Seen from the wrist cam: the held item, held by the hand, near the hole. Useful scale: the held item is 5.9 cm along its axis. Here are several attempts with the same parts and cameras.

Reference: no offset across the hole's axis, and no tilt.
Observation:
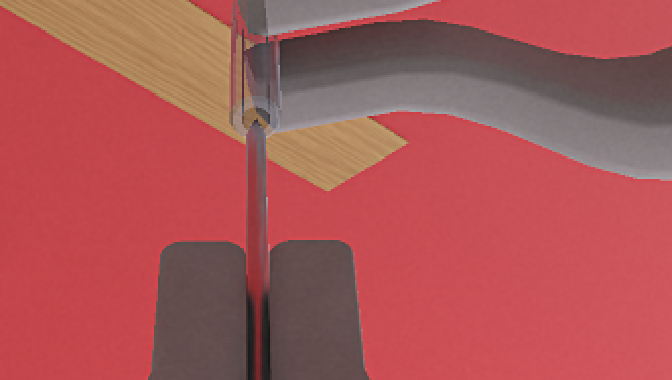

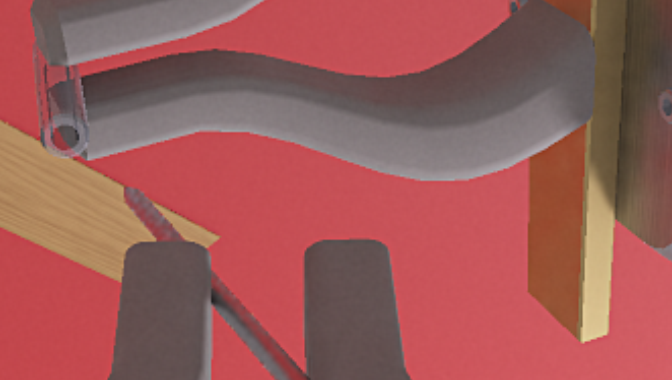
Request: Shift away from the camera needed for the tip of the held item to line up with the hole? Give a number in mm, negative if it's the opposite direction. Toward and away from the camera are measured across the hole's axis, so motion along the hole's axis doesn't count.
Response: -2.6
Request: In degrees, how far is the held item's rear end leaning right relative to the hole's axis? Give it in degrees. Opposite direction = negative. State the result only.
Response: 12
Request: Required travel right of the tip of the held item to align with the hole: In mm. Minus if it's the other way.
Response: -6.0
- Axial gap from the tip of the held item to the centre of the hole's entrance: 9.9 mm

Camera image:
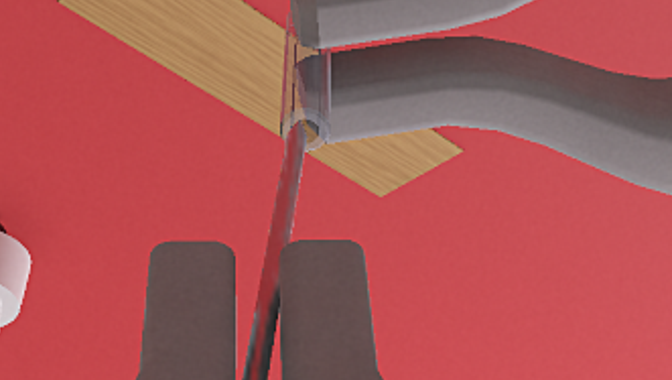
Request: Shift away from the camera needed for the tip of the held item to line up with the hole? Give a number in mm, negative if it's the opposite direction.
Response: 2.8
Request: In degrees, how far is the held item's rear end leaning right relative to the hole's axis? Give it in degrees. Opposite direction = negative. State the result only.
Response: -4
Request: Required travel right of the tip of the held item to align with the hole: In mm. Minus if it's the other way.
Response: 0.6
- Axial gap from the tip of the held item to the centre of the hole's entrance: 2.3 mm

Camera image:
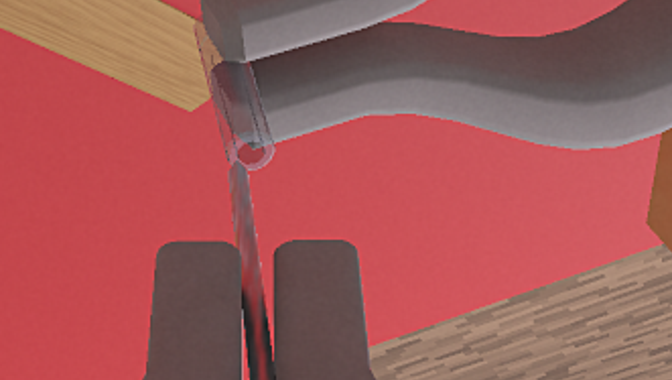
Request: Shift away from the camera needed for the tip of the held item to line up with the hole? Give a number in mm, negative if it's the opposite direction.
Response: 1.7
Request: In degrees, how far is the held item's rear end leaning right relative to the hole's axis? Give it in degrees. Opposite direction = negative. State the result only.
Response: -3
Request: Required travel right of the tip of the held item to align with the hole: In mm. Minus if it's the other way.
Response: 1.9
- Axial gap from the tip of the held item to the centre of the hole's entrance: 2.9 mm

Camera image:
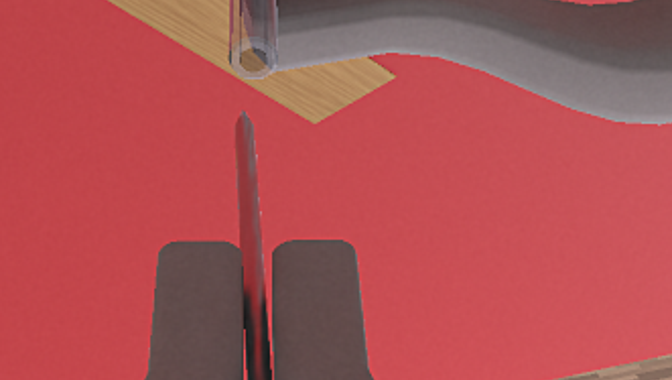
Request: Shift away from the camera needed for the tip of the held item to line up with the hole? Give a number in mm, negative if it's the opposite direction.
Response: -0.4
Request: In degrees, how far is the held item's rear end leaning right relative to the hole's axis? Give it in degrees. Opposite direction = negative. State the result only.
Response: 2
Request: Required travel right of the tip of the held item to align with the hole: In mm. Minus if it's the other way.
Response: 1.2
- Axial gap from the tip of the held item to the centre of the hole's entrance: 10.1 mm

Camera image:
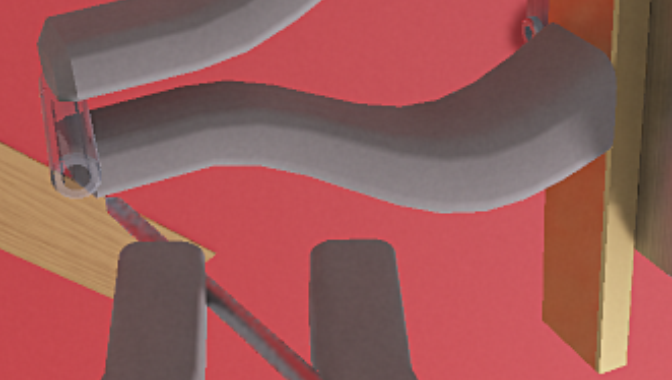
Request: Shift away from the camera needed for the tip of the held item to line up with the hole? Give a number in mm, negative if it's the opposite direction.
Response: -2.0
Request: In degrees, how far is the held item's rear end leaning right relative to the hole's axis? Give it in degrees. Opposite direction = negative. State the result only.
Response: 15
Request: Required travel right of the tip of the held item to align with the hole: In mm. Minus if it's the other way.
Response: -2.9
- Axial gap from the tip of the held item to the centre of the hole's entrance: 2.5 mm

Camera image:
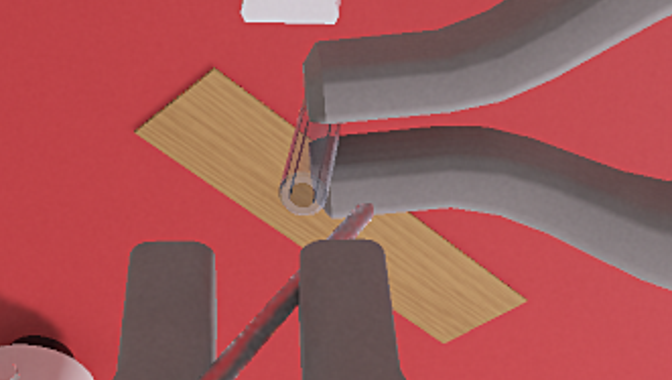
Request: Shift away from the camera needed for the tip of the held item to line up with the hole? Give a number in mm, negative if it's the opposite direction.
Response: 3.0
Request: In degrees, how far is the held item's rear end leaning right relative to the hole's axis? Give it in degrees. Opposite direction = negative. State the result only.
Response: -12
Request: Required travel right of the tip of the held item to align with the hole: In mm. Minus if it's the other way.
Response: -8.2
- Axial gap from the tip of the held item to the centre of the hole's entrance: 4.8 mm
